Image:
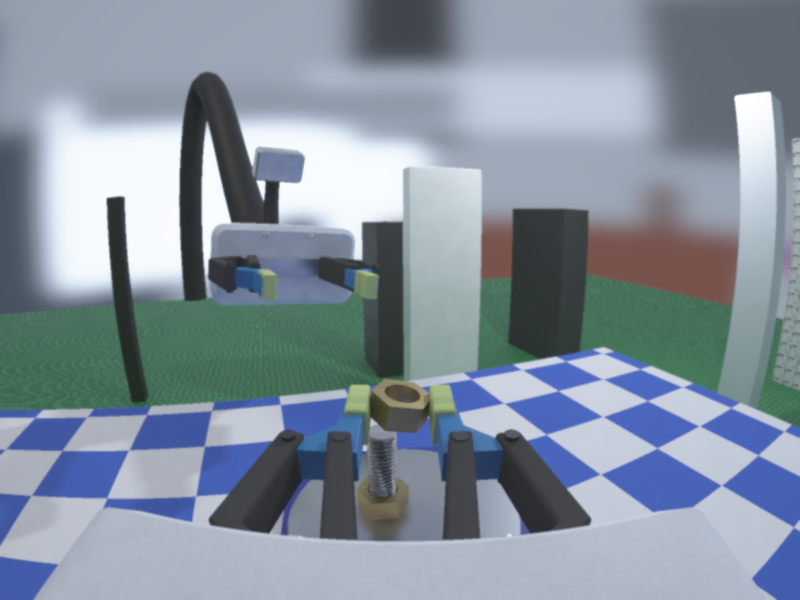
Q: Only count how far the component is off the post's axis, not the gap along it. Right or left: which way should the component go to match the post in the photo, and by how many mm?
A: Left, 6.1 mm
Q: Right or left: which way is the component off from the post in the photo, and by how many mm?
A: Right, 6.1 mm
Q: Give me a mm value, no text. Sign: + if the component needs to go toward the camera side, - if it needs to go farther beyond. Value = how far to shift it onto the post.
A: -6.8
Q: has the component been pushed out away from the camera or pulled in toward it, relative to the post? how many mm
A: pulled in toward the camera, 6.8 mm
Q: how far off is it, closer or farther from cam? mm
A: closer, 6.8 mm
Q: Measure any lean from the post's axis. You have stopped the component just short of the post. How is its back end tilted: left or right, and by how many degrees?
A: Right, 10.1°
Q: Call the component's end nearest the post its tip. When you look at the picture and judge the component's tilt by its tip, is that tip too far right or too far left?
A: The tip is too far left.
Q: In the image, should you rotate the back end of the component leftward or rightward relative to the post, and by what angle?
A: Leftward, 10.1°
